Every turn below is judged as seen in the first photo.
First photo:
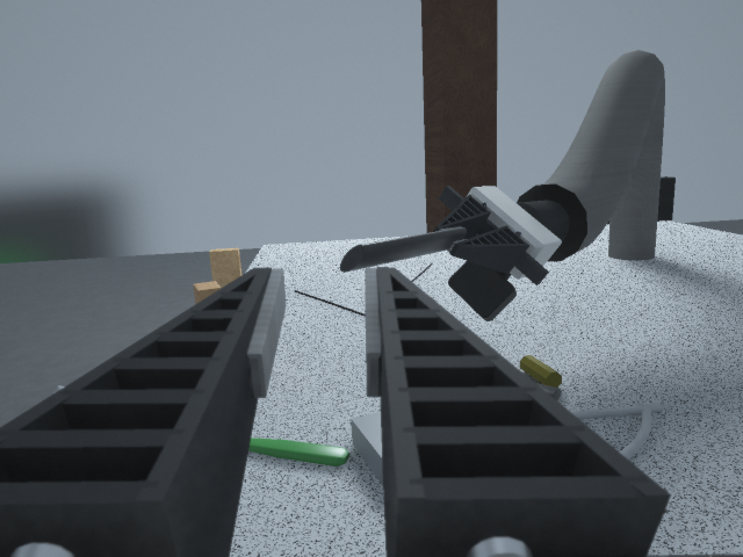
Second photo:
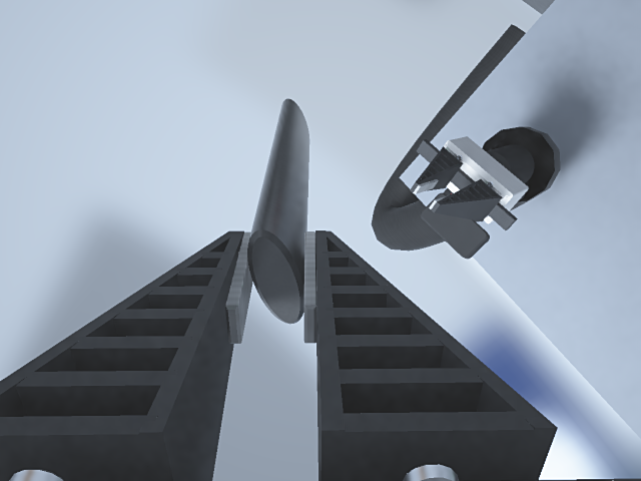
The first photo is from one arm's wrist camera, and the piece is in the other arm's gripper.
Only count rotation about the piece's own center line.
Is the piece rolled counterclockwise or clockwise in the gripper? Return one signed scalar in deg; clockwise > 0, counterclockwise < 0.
15
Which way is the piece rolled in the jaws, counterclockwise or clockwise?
clockwise
